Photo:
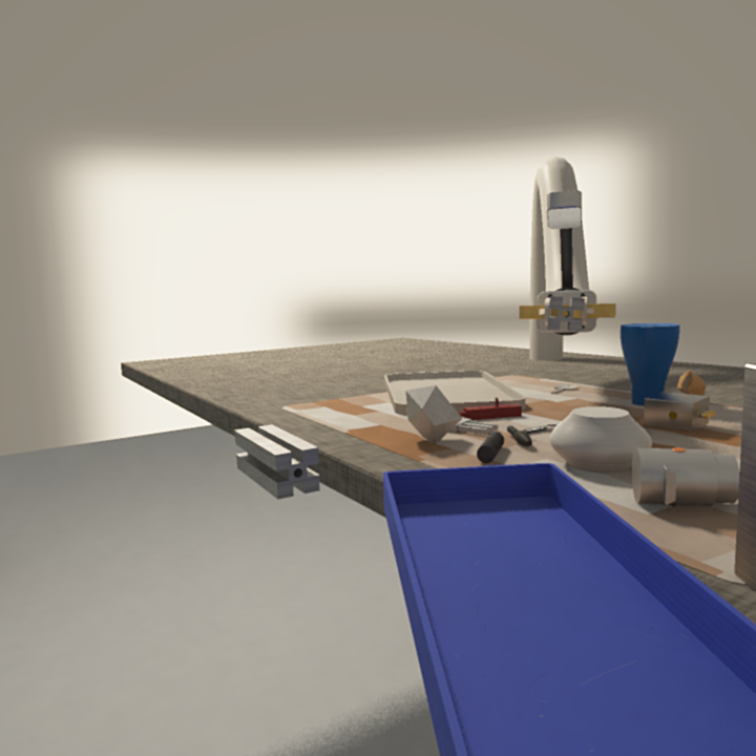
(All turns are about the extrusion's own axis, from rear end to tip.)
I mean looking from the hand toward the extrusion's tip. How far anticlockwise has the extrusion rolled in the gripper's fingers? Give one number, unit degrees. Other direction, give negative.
5.0
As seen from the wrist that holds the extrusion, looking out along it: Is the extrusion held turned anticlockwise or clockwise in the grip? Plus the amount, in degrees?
anticlockwise, 5.0°
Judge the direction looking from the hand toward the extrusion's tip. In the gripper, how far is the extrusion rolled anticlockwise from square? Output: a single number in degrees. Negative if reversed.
5.0
